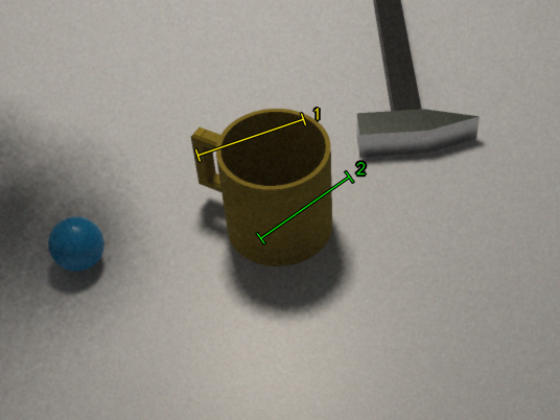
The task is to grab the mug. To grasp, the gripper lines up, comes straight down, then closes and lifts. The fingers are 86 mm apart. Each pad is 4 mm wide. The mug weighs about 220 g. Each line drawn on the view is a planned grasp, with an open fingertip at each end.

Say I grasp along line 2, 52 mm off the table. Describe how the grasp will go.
It slips out as the fingers close.
